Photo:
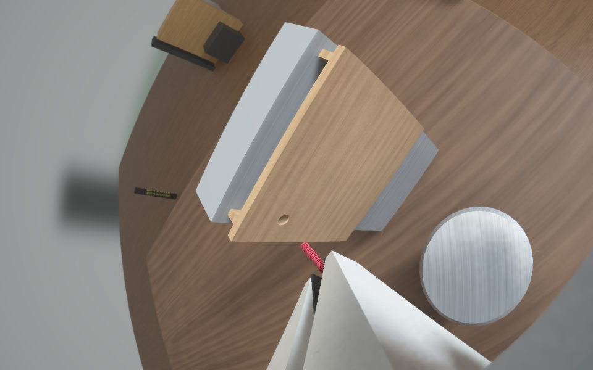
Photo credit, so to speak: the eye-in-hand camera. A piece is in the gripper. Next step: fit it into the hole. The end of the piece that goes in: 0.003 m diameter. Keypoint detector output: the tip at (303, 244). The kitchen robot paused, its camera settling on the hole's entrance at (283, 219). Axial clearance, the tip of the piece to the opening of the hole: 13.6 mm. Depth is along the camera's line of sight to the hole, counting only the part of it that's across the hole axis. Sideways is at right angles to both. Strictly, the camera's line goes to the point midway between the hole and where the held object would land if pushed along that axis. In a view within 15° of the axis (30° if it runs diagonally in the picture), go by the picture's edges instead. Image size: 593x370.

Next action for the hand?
It's lined up and straight, so slide it straight in.

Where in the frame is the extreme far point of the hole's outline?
(285, 222)

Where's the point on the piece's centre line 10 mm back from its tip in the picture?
(320, 265)

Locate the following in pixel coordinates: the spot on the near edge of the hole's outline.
(281, 217)

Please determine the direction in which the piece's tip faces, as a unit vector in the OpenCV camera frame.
[-0.54, -0.57, 0.62]

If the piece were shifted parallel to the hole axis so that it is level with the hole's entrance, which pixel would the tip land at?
(283, 220)

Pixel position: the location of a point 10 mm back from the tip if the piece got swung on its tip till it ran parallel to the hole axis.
(320, 265)

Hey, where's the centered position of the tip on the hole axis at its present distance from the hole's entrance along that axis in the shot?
(303, 244)
